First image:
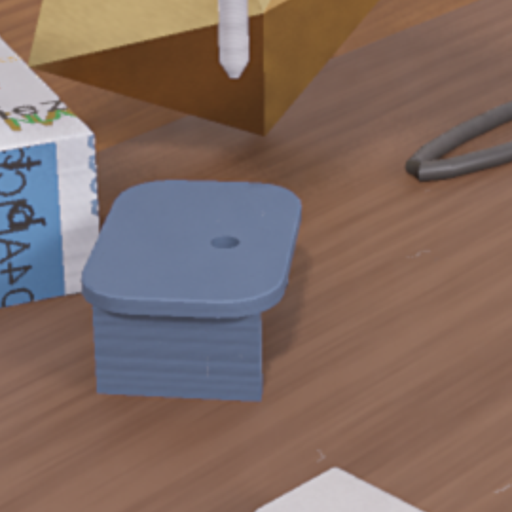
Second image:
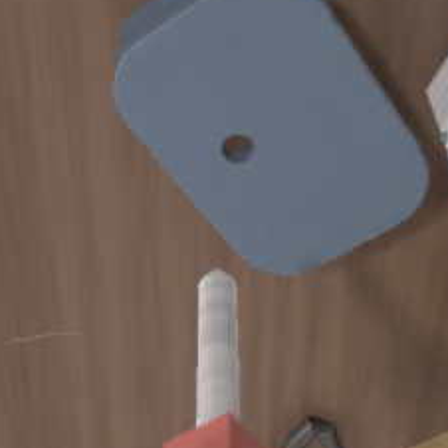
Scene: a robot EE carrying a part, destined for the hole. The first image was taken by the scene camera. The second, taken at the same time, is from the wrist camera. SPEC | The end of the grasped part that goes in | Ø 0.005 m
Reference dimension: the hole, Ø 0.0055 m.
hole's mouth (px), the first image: (225, 242)
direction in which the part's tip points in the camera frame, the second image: [0.00, -0.63, 0.78]
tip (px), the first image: (234, 76)
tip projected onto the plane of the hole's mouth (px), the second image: (217, 148)
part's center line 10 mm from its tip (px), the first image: (233, 22)
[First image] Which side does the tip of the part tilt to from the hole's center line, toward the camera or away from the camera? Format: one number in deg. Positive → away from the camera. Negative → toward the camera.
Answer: 0
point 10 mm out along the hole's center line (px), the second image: (239, 181)
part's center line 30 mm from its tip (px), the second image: (218, 434)
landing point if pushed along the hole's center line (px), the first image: (238, 247)
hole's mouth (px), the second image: (238, 148)
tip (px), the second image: (217, 273)
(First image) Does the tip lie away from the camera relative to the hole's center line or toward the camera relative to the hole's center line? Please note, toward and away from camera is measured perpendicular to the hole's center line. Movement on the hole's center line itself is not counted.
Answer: toward
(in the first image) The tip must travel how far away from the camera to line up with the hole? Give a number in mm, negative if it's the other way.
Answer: +2
